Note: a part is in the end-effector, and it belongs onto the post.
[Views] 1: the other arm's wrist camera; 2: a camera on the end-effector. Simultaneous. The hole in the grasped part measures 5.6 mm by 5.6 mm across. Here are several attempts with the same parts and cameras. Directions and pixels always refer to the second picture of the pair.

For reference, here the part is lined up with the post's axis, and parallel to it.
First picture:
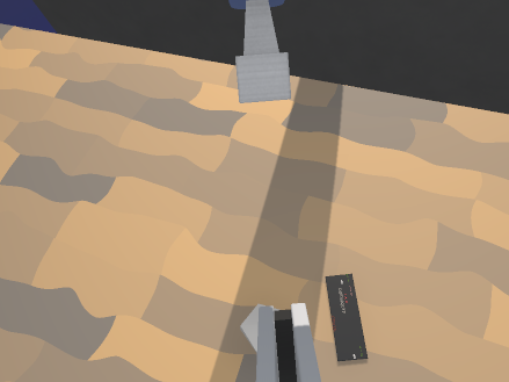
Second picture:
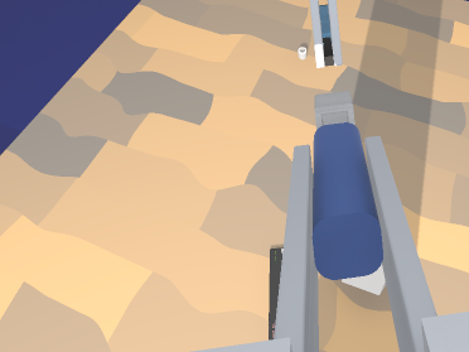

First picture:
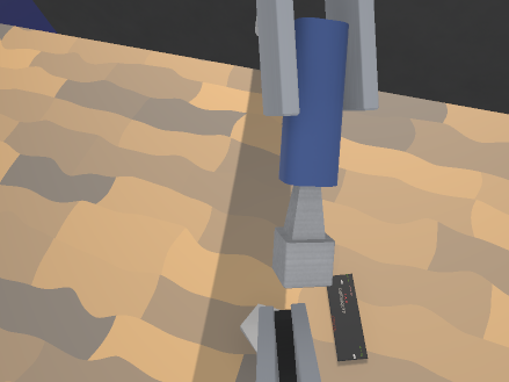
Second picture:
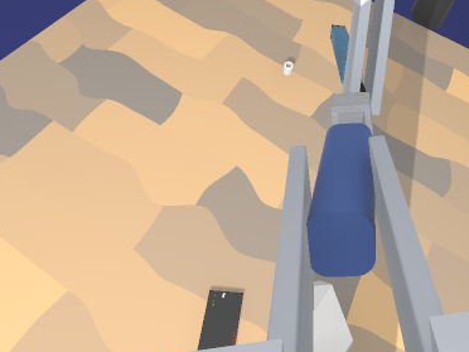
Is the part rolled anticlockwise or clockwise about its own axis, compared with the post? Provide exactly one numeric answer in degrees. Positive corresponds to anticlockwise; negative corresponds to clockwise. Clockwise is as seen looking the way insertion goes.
13

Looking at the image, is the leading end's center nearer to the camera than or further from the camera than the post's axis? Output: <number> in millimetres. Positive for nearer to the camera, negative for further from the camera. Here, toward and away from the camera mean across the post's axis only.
5.2
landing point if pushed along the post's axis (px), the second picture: (350, 98)
